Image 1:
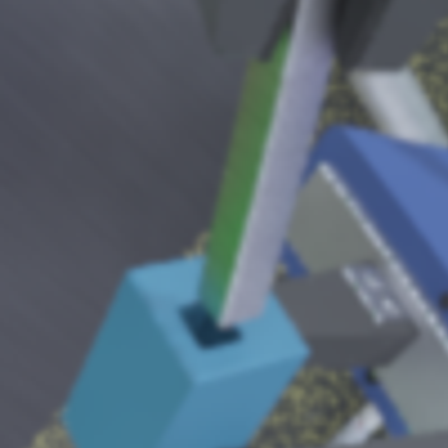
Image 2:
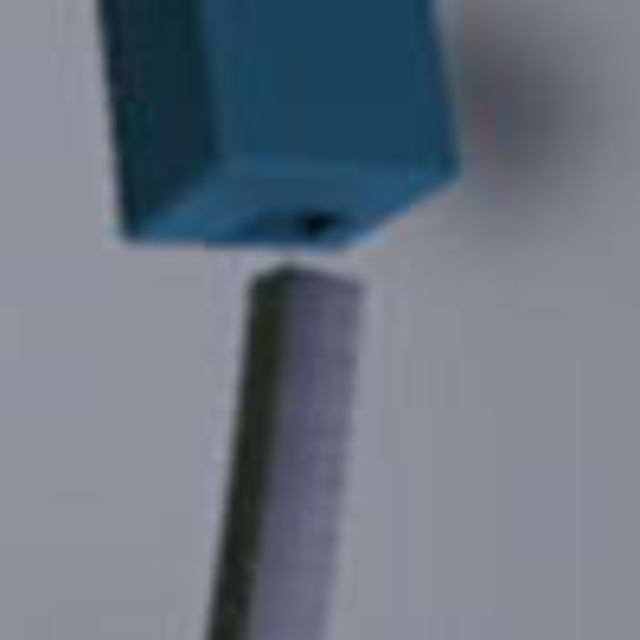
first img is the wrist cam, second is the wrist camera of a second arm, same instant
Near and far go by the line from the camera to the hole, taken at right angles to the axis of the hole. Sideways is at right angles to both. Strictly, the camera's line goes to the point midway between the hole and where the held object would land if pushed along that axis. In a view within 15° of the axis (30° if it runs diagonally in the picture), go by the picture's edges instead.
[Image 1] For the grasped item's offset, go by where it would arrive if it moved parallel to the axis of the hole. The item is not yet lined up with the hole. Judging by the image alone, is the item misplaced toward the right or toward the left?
Toward the right
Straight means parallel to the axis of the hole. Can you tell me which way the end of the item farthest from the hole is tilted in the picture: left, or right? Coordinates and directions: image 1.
Left
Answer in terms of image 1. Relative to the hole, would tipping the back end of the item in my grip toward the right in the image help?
Yes
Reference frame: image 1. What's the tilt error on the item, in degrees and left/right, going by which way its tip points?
10.3° right
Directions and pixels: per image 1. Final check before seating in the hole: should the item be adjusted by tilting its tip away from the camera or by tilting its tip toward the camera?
It should be adjusted by tilting its tip 2.9° away from the camera.
